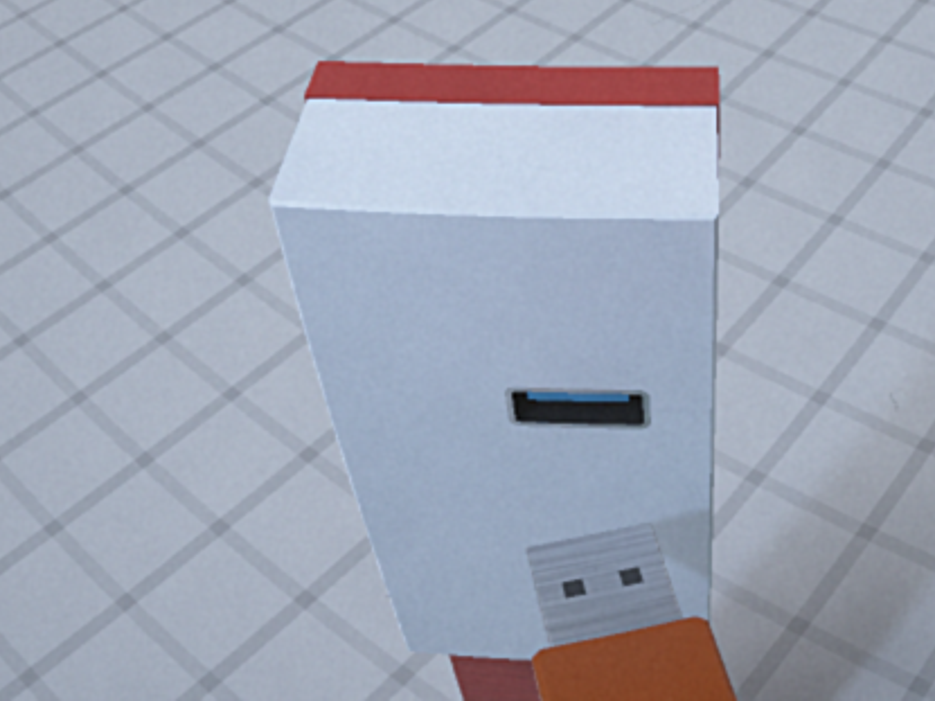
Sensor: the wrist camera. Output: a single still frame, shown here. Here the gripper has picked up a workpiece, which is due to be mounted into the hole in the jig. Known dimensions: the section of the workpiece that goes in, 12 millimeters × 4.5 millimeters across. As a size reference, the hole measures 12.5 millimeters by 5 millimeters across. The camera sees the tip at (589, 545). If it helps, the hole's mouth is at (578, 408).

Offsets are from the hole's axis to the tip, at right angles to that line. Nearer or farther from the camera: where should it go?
nearer
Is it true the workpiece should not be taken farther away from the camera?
Yes
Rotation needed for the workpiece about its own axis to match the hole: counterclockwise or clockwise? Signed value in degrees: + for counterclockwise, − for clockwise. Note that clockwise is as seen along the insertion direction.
0
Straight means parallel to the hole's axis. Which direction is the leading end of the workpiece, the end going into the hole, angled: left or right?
left
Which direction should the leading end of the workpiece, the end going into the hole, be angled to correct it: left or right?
right
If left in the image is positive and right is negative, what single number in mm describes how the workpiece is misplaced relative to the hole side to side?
-2.0 mm
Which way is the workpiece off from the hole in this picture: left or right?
right
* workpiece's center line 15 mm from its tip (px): (628, 678)
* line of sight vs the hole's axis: 52 degrees
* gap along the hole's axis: 10.3 mm
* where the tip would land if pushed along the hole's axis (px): (595, 461)
